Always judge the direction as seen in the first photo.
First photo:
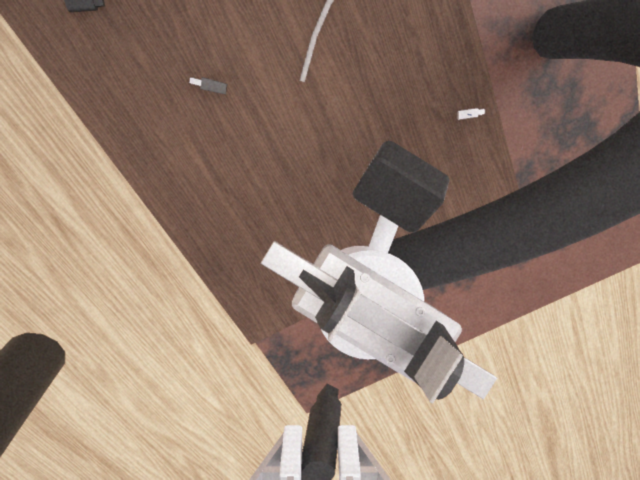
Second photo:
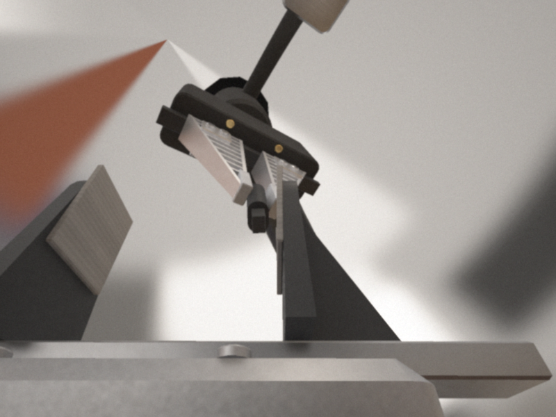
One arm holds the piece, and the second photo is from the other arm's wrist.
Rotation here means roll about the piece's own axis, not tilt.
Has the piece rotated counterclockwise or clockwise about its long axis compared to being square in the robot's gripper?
Clockwise
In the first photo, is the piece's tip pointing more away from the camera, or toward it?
Away
